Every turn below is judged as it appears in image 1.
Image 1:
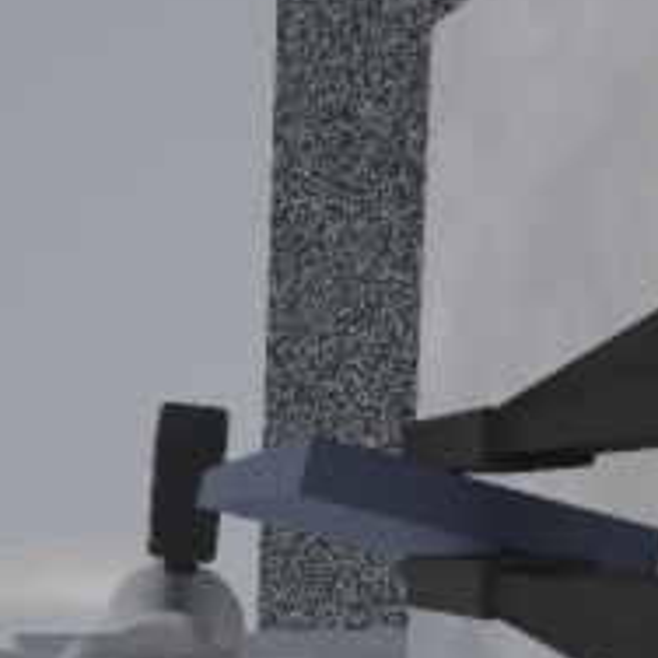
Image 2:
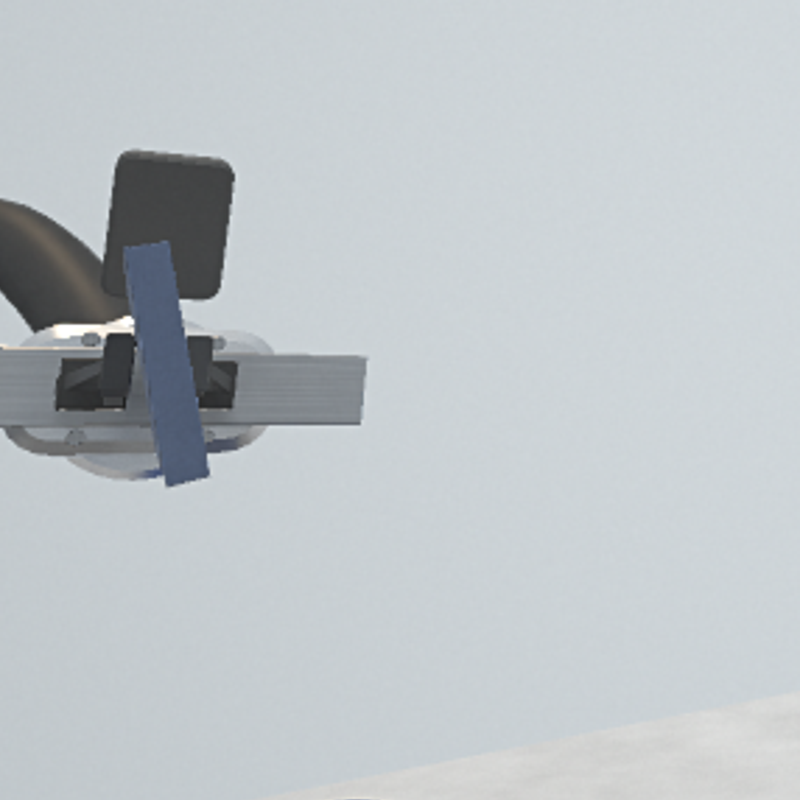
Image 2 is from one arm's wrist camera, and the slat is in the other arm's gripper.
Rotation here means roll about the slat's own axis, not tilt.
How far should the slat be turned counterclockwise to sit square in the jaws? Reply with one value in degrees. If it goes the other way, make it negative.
15
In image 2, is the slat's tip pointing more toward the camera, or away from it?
toward
